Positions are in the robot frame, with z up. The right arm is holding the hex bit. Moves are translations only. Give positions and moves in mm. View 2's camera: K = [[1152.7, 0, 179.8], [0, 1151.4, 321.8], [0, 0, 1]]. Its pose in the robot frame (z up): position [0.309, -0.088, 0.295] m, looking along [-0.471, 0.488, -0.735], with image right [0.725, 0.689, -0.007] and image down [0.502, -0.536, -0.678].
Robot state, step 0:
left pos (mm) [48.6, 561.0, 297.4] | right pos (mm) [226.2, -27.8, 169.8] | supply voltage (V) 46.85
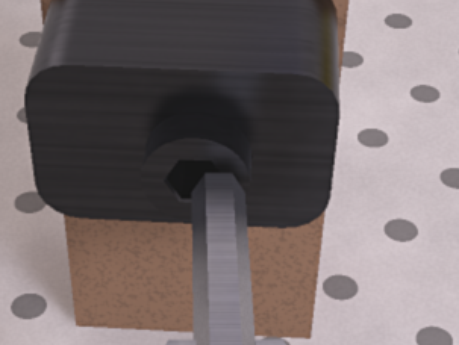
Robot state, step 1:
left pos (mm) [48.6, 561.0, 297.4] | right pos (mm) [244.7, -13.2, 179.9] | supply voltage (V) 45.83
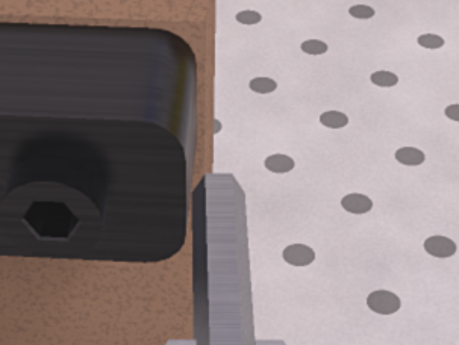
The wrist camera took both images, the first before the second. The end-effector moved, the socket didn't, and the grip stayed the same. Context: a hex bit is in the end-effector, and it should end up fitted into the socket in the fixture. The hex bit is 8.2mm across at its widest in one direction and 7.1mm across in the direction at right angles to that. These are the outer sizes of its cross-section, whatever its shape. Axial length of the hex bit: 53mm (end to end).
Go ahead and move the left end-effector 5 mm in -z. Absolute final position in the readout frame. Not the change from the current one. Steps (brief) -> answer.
Now at [48.6, 561.0, 297.4]
Move by [0.0, 0.0, -5.0]
x: 48.6 + 0.0 = 48.6
y: 561.0 + 0.0 = 561.0
z: 297.4 - 5.0 = 292.4
Answer: [48.6, 561.0, 292.4]
